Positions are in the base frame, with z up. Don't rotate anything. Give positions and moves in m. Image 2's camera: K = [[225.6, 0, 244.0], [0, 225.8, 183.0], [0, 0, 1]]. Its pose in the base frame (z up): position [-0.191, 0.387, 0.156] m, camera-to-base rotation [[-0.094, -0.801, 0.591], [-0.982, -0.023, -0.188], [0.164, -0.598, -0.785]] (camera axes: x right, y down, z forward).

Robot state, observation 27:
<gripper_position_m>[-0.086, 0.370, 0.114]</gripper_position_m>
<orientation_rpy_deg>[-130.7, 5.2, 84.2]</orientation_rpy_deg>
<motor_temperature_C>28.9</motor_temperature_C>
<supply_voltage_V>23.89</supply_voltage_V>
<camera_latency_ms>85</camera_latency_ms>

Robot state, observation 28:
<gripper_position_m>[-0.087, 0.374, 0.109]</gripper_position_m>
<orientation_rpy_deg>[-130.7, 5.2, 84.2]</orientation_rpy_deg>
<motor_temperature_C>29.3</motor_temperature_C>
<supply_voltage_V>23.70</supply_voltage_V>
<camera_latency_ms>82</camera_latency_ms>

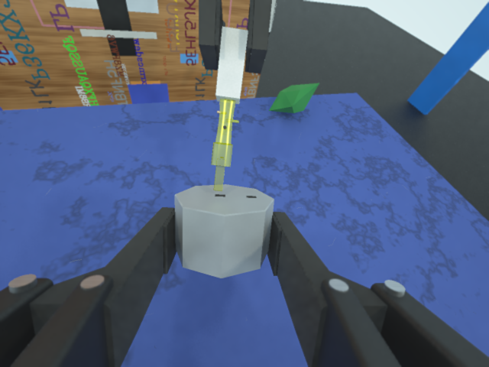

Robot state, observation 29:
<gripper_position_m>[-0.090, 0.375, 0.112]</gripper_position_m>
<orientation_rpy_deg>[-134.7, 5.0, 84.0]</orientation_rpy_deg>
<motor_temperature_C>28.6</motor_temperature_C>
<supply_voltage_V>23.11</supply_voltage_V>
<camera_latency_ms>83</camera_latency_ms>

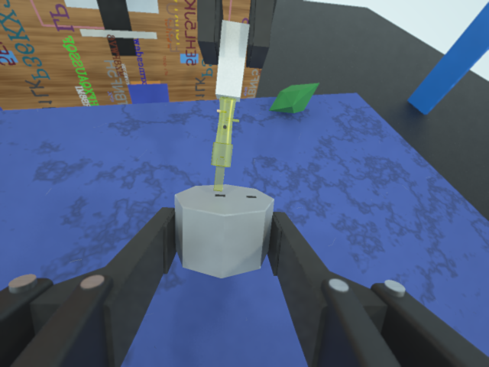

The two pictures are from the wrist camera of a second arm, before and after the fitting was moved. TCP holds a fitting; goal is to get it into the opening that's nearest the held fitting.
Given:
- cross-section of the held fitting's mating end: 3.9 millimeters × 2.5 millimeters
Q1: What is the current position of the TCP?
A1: [-0.090, 0.375, 0.112]
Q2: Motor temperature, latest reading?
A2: 28.6 C
